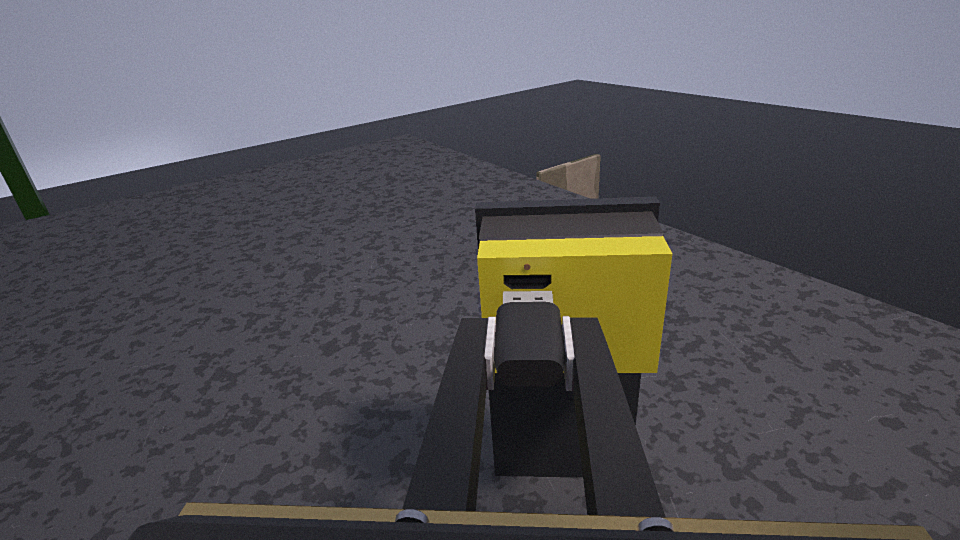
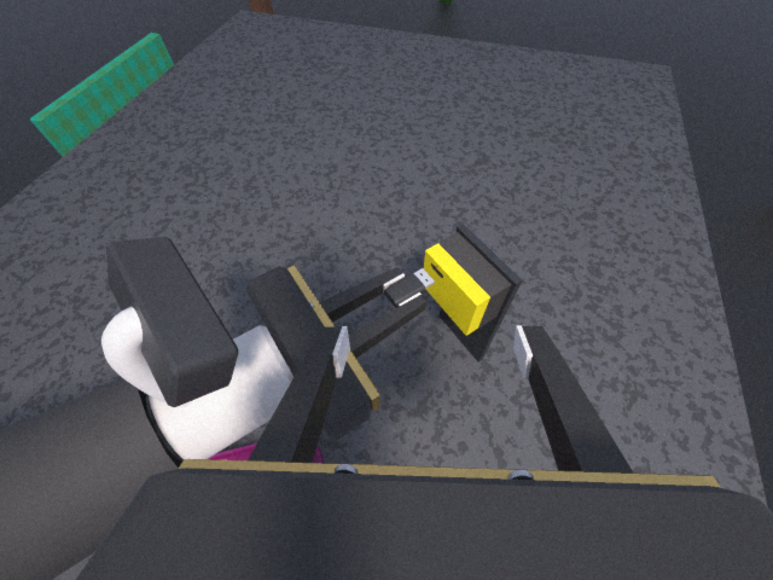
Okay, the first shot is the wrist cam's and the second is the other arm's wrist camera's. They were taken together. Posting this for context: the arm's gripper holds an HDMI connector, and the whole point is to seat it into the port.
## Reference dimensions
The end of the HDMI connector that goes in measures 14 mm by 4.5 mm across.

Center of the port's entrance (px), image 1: (527, 281)
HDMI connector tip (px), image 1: (527, 297)
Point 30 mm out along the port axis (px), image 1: (527, 341)
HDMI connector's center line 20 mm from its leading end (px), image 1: (528, 338)
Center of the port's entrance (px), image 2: (436, 270)
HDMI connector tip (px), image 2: (428, 276)
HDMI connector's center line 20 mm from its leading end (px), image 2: (406, 289)
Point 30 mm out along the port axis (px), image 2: (402, 290)
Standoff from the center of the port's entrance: 7.4 mm
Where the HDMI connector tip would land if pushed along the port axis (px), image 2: (436, 271)
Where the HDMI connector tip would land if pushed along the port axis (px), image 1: (527, 284)

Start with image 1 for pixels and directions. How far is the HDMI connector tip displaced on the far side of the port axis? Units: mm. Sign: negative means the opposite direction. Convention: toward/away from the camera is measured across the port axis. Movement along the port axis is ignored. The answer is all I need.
0.9

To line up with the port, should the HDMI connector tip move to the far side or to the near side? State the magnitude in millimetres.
Near side, 0.9 mm

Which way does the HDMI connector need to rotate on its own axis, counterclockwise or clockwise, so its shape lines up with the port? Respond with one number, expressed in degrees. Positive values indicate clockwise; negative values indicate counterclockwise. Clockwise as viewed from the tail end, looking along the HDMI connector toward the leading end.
-1

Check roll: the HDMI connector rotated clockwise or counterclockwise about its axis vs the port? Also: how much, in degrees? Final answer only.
Clockwise, 1 degree

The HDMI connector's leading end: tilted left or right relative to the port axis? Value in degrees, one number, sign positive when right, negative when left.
-1

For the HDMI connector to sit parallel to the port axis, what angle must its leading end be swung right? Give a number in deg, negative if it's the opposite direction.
1
